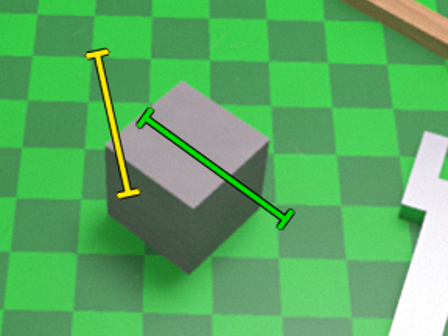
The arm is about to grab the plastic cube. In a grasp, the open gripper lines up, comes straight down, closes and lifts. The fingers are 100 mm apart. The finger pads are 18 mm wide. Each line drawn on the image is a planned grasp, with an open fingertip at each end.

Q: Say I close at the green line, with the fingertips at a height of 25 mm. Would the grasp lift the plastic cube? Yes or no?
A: Yes
